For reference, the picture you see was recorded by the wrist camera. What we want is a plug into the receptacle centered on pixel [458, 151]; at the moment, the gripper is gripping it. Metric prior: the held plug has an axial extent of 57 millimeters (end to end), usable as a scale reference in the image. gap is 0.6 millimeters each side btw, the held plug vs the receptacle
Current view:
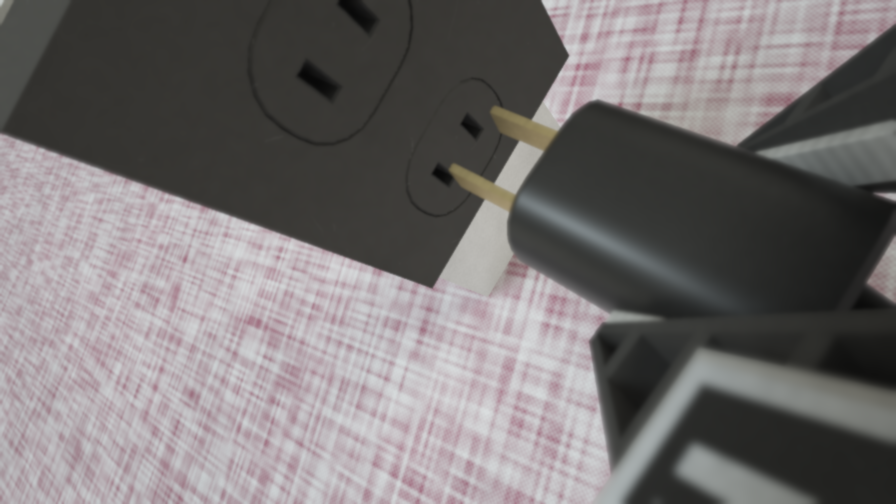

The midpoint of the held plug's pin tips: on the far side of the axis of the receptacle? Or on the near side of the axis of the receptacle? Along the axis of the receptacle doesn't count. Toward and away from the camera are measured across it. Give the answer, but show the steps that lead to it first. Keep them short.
Tip at [476, 146], receptacle at [458, 151]
Gap along the axis ≈ 16.2 mm
Pushed straight in, it lands at [417, 121]
Its miss has a component of 49.0 px to the near side
Scale that way ≈ 3.13 px/mm
Offset = 49.0 / 3.13 = 15.7 mm
Final answer: near side
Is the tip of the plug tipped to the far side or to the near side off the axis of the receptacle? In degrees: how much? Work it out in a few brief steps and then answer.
If it were straight, the plug would be seen about 53° from end-on
It's seen about 57° from end-on
Its tail end leans 57 - 53 = 4° to the far side, so its tip points to the near side
Final answer: near side, 4°
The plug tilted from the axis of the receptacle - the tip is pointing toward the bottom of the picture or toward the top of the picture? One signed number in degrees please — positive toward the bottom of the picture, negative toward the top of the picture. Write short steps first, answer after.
Tip at [476, 146]
50 mm back along its center line: [769, 283]
If it were straight, that would be at [774, 274]
The difference has a component of 9.7 px toward the bottom of the picture
At about 8.22 px/mm, that's 9.7 / 8.22 = 1.2 mm
Its tail end leans asin(1.2 / 50) = 1° that way, so its tip points toward the top of the picture
Final answer: -1
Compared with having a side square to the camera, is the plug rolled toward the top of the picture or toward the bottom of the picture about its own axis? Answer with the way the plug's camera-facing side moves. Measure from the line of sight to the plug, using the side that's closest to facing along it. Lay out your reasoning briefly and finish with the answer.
Across its tip, its midline runs from [453, 177] to [498, 115]
Square to the camera, that would run from [459, 182] to [493, 109]
So it's rolled about 20° toward the top of the picture
Final answer: up
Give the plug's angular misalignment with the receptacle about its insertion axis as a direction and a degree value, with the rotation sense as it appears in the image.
clockwise 8 deg
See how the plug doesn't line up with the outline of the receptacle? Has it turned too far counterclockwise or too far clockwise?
clockwise
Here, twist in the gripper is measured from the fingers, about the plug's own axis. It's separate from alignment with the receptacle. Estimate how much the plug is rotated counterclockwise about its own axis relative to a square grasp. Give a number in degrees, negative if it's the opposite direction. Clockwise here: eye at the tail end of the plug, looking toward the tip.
10
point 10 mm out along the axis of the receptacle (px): [490, 166]
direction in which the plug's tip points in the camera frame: [-0.73, -0.47, 0.50]
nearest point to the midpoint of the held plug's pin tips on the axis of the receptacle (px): [512, 176]
